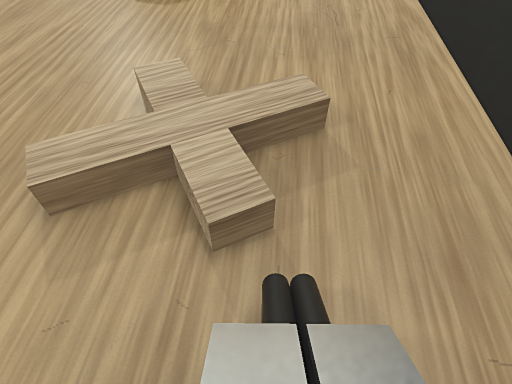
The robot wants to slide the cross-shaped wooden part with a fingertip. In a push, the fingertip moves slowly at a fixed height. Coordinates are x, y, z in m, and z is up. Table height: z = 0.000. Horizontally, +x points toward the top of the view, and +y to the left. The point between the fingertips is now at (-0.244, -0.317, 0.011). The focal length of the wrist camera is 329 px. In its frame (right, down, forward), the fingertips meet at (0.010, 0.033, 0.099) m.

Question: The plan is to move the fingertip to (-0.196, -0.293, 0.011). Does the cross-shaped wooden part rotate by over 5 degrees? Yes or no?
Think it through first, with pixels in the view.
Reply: The push goes from (288, 301) to (218, 183).
In the view, it goes mostly up.
The center of mass is at (192, 135).
The push's line passes through the center of mass.
Pushing up, through the center of mass, slides it with almost no turn.
Answer: No

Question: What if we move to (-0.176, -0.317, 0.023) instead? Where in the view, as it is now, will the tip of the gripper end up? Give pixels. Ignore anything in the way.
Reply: (279, 128)

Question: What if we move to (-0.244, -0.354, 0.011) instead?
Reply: (409, 301)
